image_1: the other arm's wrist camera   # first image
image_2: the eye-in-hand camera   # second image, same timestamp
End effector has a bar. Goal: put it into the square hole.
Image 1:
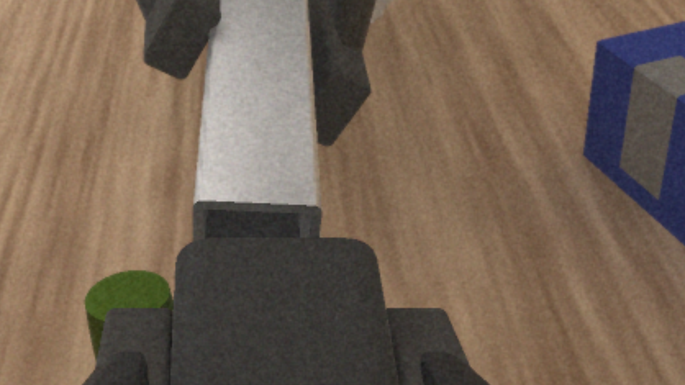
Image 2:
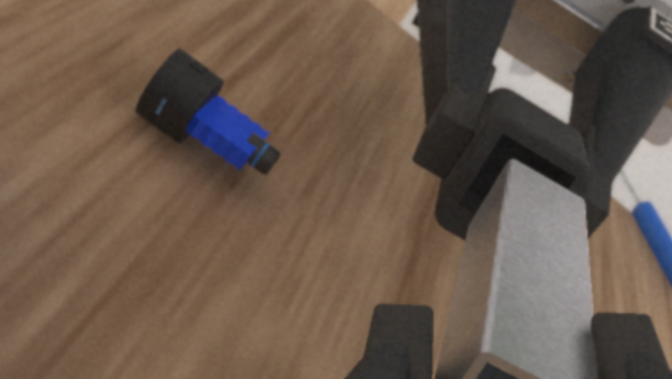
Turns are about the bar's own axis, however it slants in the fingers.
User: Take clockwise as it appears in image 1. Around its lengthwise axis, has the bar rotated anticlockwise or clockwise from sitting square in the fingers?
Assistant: Anticlockwise

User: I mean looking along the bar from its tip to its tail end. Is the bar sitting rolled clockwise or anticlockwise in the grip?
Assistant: Anticlockwise
